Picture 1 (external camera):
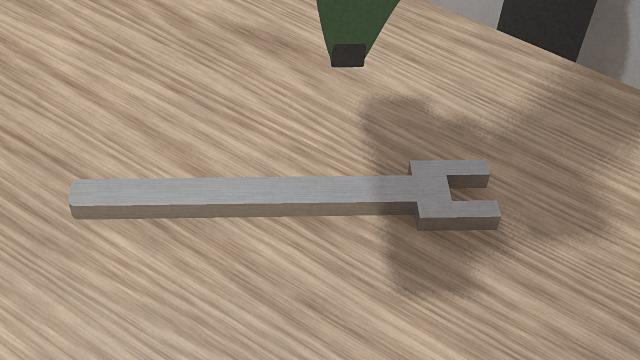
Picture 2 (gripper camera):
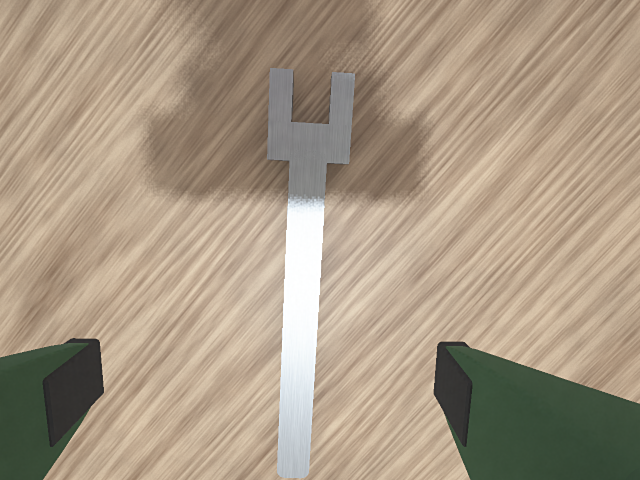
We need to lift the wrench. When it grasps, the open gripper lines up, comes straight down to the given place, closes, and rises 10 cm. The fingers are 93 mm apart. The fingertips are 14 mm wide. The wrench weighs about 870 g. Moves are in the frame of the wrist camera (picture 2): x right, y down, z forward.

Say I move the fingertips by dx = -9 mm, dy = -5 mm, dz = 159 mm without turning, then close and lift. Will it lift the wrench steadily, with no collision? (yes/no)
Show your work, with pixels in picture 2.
Open fingertips: (221, 283) and (353, 285)
Their height above the table: 4 mm
Way in: clear.
The fingers overlap it by 10 mm from their tips.
Width at the pads: 24 mm
Once gripped, the pads press on it head-on.
Weight: about 870 g
Center of mass: (302, 272), 10 mm horizontally from the middle of where it's gripped
The pads can hold that.
Answer: yes
